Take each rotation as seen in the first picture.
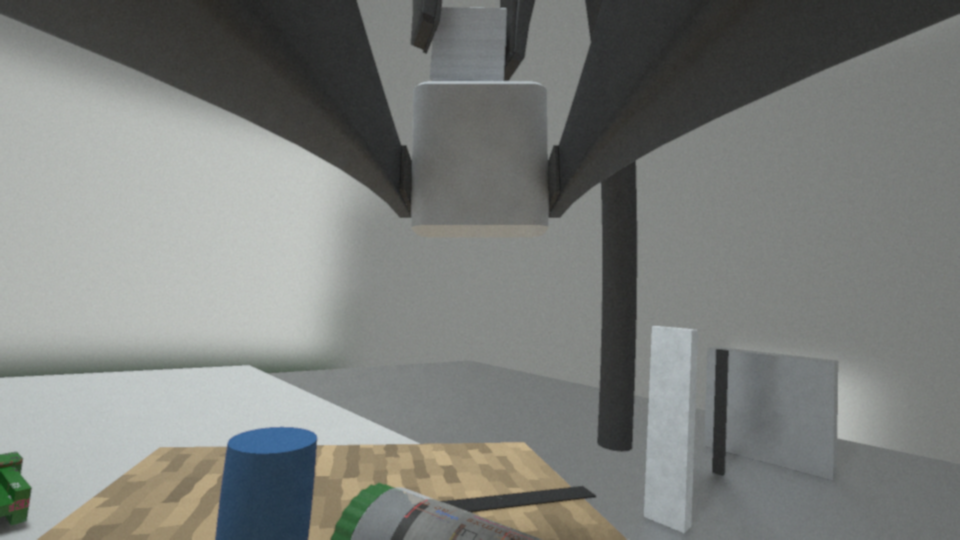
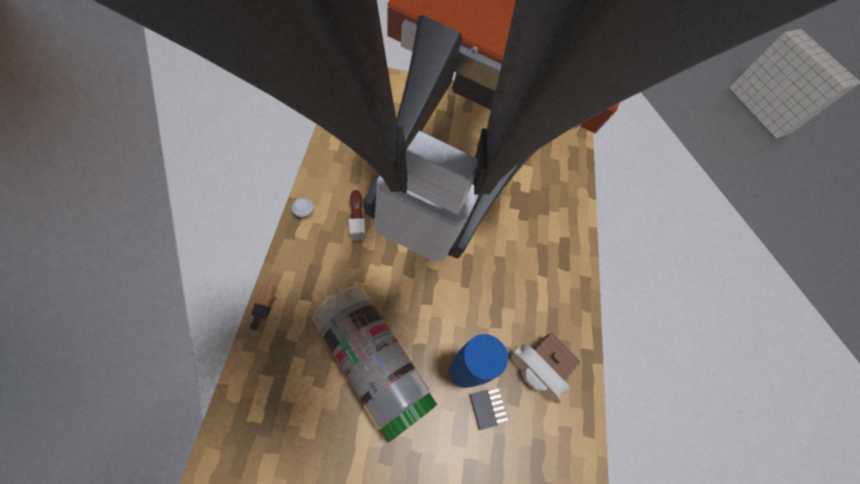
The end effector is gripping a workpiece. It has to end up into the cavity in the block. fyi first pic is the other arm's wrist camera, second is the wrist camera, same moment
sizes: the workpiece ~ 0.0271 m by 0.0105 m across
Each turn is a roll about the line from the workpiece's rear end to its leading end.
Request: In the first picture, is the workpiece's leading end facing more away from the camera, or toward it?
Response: Toward

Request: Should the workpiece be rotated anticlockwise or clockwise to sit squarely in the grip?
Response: Clockwise

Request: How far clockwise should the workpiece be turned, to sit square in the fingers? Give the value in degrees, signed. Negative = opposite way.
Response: 25
